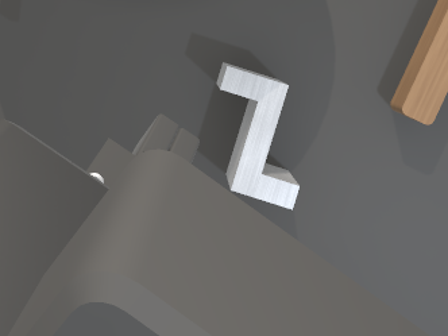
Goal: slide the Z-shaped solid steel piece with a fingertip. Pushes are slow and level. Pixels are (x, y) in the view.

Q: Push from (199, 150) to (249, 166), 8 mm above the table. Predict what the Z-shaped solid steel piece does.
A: It slides, and turns counterclockwise by about 25° (seen from above).
